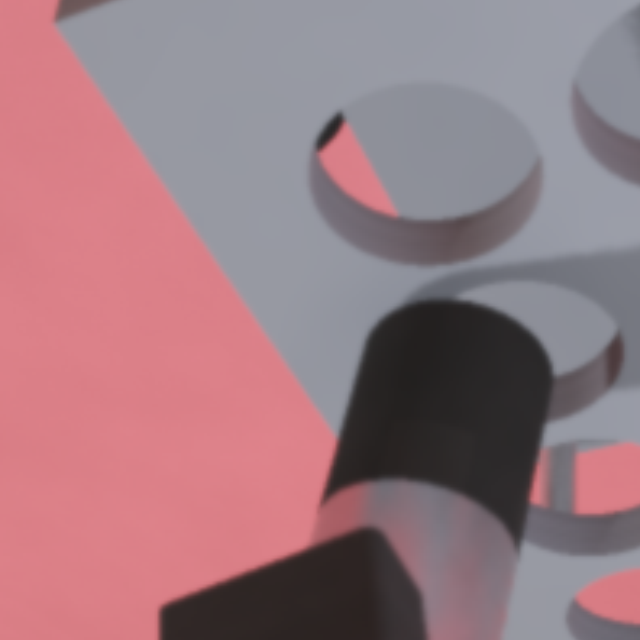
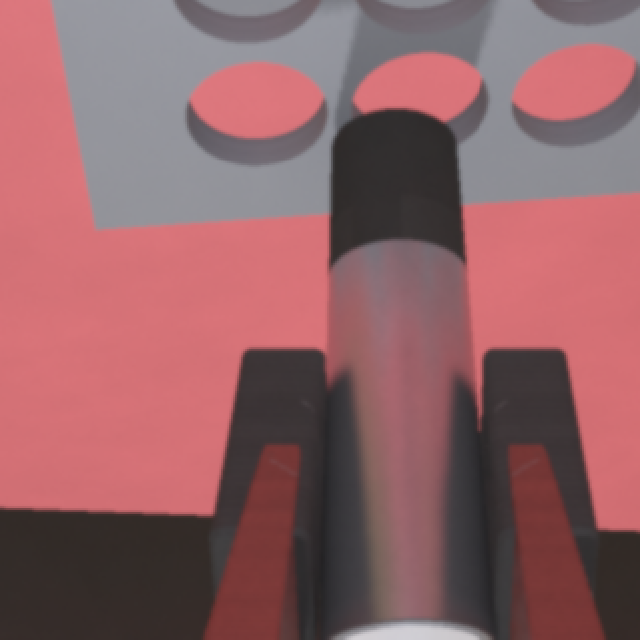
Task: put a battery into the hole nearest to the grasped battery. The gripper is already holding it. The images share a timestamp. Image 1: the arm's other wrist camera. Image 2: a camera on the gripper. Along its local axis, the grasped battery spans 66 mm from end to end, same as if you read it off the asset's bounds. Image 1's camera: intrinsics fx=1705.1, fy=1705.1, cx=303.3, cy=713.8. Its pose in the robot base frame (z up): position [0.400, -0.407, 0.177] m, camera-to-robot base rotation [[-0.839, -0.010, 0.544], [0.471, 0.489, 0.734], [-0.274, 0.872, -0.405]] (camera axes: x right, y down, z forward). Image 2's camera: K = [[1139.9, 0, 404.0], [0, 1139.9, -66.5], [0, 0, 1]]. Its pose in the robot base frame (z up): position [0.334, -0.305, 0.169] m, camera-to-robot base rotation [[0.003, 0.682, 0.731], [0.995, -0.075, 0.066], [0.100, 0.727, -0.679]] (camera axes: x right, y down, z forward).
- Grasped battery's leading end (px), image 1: [458, 367]
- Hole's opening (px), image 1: [517, 357]
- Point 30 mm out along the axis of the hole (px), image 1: [511, 615]
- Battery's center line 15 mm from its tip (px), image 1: [428, 488]
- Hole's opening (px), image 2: [420, 106]
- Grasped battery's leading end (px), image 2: [394, 146]
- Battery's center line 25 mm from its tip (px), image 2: [398, 301]
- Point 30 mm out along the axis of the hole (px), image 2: [449, 271]
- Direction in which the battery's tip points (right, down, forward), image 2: [-0.03, -0.66, 0.75]
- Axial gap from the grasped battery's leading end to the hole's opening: 3.4 mm
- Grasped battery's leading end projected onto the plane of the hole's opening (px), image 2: [391, 129]
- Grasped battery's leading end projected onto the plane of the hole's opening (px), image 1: [459, 340]
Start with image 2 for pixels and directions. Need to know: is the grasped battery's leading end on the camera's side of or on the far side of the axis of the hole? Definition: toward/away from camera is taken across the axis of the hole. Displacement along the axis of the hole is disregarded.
Far side
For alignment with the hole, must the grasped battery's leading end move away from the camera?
No
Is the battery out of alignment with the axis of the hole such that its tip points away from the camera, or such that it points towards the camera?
Towards
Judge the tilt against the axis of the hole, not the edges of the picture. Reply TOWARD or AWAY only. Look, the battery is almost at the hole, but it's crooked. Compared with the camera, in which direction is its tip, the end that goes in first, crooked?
TOWARD
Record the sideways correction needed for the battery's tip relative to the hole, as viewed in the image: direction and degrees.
Left, 5°
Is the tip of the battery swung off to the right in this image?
Yes.
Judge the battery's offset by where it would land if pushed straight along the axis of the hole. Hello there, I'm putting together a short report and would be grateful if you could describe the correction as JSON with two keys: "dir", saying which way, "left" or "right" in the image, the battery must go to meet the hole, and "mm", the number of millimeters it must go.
{"dir": "right", "mm": 4.7}
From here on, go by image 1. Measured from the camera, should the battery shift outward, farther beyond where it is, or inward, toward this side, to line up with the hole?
Outward
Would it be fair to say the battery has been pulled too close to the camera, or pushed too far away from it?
pulled
